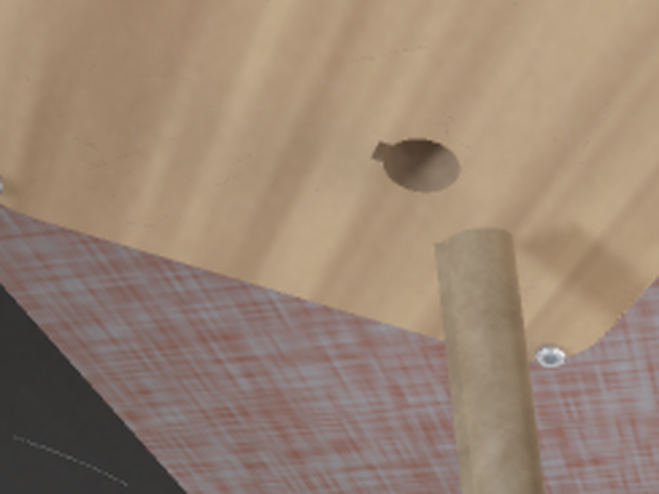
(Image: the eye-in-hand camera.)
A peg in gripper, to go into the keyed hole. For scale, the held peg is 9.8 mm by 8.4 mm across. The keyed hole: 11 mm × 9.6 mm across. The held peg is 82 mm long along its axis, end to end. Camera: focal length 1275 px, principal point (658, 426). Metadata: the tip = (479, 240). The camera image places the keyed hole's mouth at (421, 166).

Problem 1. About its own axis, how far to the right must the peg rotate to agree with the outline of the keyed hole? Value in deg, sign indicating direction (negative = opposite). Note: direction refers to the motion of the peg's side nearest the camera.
31

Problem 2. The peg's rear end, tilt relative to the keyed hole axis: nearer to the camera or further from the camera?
Further

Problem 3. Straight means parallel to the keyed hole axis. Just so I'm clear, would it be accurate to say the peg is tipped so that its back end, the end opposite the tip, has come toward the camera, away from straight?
No

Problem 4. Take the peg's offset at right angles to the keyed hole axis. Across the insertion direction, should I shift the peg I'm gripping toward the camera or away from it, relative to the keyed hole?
I should shift it toward the camera.

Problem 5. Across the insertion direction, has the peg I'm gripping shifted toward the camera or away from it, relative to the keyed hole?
It has shifted away from the camera.

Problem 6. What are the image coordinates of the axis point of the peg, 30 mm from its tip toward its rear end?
(507, 474)

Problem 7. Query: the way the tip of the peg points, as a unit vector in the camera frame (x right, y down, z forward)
[-0.14, -0.97, 0.21]

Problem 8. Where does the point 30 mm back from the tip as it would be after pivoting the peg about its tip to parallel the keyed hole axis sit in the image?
(467, 445)
